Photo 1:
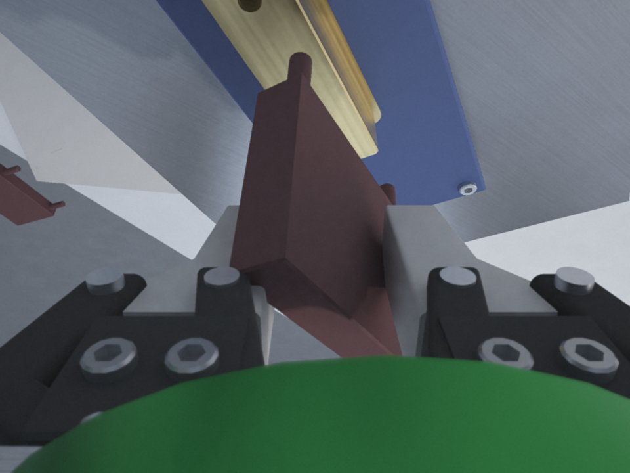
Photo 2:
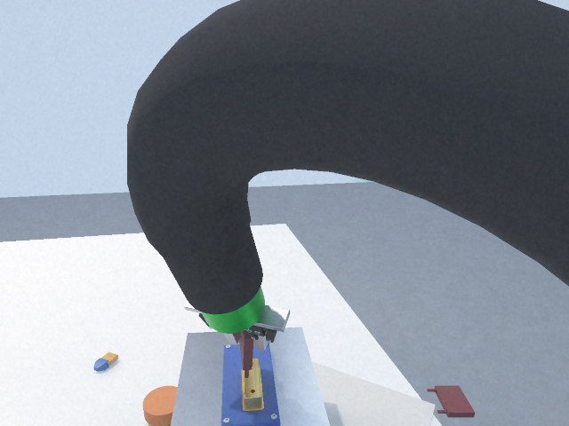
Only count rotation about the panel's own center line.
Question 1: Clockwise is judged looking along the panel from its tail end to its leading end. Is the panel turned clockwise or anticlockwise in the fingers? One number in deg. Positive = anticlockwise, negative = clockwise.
30
